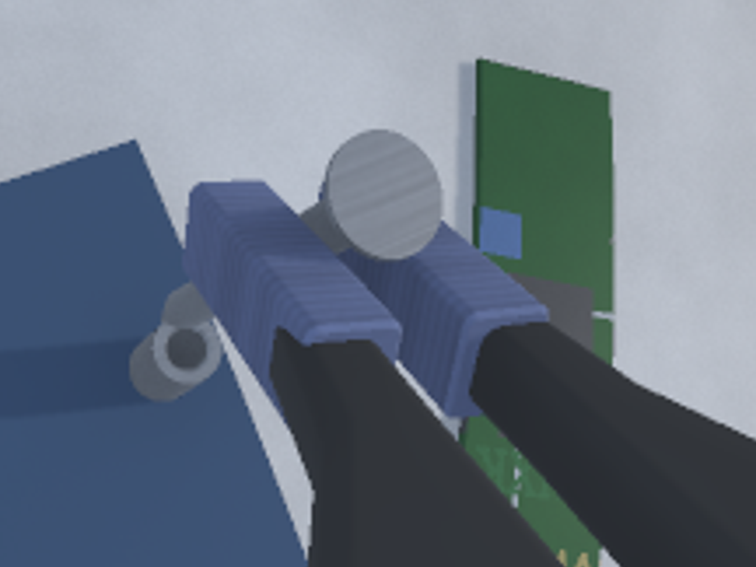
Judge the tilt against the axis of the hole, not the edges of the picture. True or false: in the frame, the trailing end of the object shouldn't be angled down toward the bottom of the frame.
True
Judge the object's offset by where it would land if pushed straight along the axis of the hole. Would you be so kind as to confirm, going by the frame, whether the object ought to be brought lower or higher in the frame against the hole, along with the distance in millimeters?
Lower, 3.7 mm
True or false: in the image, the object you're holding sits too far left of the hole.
True
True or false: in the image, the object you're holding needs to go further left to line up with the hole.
False
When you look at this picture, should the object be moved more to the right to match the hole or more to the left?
right
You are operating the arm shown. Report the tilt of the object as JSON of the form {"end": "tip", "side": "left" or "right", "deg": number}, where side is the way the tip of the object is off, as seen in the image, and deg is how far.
{"end": "tip", "side": "left", "deg": 3.3}
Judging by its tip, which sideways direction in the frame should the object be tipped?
Right
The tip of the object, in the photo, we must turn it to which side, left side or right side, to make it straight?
right
